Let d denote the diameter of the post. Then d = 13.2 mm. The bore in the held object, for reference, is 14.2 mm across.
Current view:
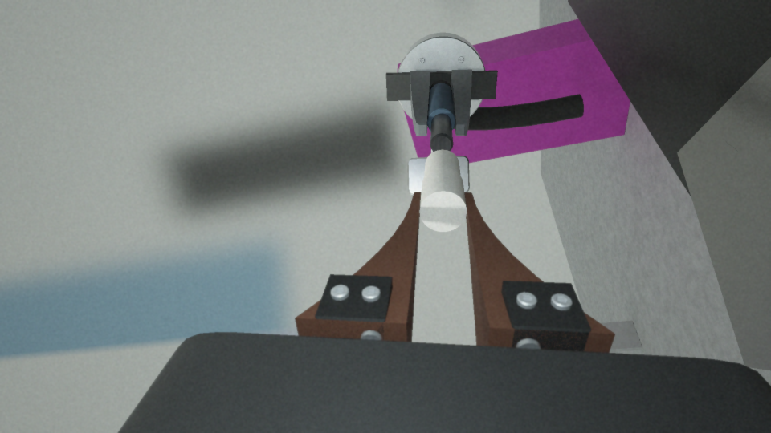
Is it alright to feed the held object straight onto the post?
Yes. It's lined up and straight, so guide it straight on.

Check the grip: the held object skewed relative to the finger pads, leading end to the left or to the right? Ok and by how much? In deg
0 deg

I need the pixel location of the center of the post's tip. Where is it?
[441, 144]

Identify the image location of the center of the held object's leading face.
[442, 165]

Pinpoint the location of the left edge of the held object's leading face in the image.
[425, 166]

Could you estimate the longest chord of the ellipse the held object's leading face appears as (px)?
34

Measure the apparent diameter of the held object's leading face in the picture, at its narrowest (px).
31

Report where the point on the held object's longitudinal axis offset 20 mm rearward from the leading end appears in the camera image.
[442, 182]

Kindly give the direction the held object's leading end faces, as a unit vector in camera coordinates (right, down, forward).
[0.11, -0.50, 0.86]

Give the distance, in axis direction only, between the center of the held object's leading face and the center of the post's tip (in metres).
0.0300

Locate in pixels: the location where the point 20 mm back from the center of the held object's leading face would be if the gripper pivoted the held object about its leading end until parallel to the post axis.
[442, 182]

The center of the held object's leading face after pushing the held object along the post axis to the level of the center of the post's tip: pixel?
[441, 144]

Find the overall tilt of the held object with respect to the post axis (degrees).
0
